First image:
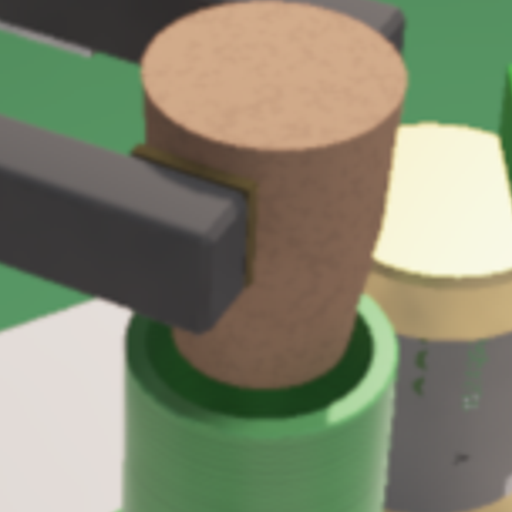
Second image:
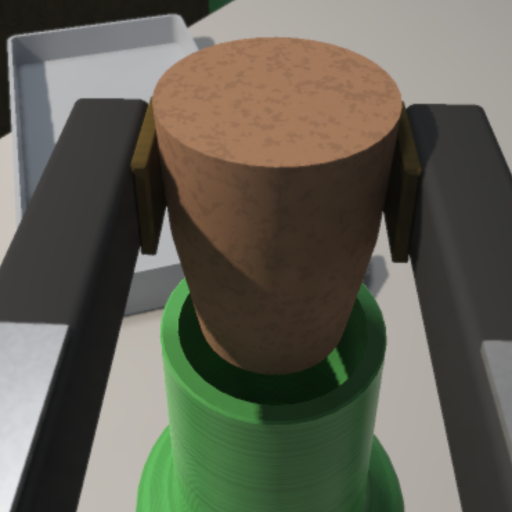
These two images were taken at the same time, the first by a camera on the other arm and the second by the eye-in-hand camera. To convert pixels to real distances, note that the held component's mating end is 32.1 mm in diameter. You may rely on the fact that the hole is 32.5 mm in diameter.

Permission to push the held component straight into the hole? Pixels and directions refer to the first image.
Yes. It's lined up and straight, so slide it straight in.

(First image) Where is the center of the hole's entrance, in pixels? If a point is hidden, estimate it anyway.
x=259, y=341

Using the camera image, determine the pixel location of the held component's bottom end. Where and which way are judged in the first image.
x=260, y=329

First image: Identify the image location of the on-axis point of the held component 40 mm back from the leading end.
x=272, y=96

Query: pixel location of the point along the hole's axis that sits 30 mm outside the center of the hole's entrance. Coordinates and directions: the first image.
x=268, y=172

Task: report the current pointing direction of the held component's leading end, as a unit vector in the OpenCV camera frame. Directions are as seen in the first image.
[-0.01, 0.81, 0.58]

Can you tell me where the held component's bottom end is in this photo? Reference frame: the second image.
x=271, y=313

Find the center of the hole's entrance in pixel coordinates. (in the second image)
x=272, y=322

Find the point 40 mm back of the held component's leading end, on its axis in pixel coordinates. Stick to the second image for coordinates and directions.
x=275, y=116

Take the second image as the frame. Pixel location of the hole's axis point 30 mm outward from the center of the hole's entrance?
x=275, y=184

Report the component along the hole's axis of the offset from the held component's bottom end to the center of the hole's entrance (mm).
2.2 mm

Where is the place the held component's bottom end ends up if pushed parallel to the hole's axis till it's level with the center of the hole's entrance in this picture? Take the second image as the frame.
x=271, y=322

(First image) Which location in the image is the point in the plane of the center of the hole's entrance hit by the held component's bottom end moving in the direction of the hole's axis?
x=259, y=341
